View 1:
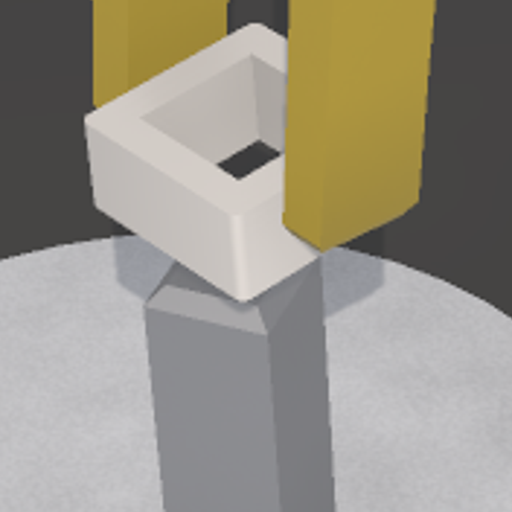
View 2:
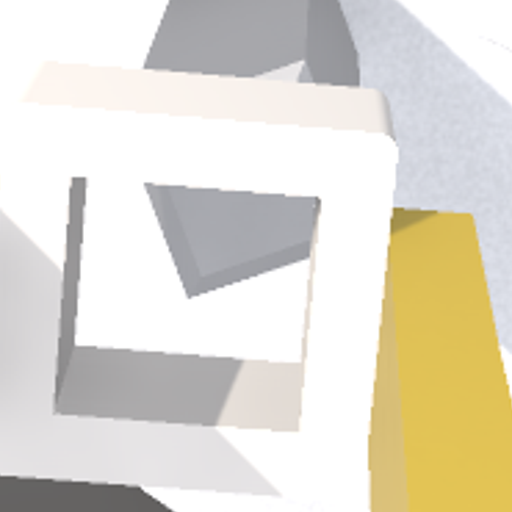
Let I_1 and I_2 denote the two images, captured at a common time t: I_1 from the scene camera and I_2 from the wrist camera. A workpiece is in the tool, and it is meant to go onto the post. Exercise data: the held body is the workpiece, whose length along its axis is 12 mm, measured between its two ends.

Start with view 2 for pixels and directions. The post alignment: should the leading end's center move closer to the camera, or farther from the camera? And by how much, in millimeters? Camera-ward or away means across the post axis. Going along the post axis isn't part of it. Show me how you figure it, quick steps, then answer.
View 2: leading end at (196,246), post at (244,188)
View 1: leading end at (252,202), post at (231,265)
Let g be the gap along the axis, d the offset away from view 2's camera, and s the offset to the right in view 2
s ≈ -2.7 mm
In view 2 it looks 4.4 mm out along the axis: 0.31 g + 0.95 d + 0.03 s = 4.4
In view 1 it looks 6.6 mm out along the axis: 0.78 g + 0.35 d + 0.52 s = 6.6
Solving: g = 9.5 mm, d = 1.6 mm
Answer: 1.6 mm closer
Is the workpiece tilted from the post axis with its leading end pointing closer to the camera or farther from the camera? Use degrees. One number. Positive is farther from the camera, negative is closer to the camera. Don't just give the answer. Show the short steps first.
If it were straight, the workpiece would be seen about 20° from end-on
It's seen about 19° from end-on
Its tail end leans 20 - 19 = 1° closer to the camera, so its leading end points farther from the camera
Answer: +1
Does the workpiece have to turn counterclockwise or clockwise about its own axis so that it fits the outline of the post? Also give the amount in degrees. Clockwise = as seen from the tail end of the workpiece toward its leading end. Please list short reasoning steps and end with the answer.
Across its leading end, its midline runs from (18,231) to (373,260)
Matched to the post, that would run from (29,303) to (364,188)
So it's rolled about 25° clockwise
Answer: 25 deg counterclockwise
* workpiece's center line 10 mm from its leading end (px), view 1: (246,127)
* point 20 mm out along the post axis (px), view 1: (219,118)
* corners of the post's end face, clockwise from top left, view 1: (206,226), (296,246), (257,306), (166,284)
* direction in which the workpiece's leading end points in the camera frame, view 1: [0.05, 0.80, 0.60]
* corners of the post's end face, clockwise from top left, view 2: (151,146), (288,99), (336,230), (201,276)
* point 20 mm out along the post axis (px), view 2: (231,284)
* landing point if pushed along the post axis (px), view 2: (205,202)
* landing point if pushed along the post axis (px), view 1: (258,271)
